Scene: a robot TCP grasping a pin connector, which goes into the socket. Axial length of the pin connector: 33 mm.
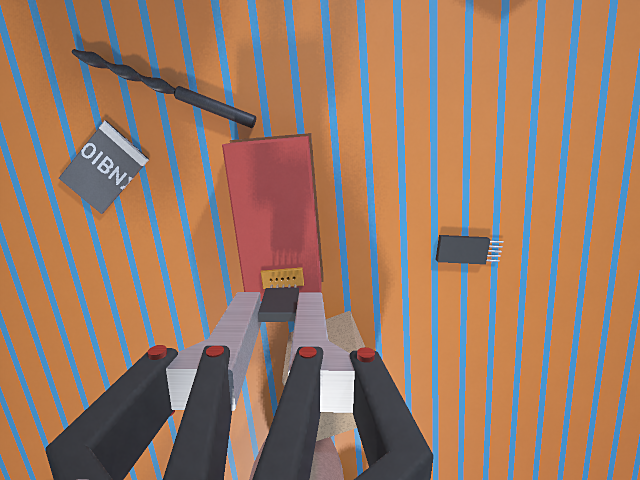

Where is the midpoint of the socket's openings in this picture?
(282, 279)
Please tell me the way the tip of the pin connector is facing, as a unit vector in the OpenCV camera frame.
[-0.04, -0.22, 0.97]
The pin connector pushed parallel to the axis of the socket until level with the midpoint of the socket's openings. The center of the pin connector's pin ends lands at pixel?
(283, 283)
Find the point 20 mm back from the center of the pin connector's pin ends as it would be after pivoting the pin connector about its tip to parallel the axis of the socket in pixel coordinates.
(279, 306)
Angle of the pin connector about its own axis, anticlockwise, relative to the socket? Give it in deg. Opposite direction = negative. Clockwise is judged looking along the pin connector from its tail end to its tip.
-5.1
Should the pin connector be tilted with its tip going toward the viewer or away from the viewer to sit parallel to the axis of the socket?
Toward
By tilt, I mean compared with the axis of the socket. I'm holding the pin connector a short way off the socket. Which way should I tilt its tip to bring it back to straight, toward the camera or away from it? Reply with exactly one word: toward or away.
toward
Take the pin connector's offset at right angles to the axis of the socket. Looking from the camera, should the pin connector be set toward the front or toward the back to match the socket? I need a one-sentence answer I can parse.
It should be set toward the front.
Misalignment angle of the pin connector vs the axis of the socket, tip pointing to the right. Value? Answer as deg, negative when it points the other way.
-0.8
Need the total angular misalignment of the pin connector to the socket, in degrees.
3.8
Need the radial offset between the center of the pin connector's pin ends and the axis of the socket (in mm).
2.1
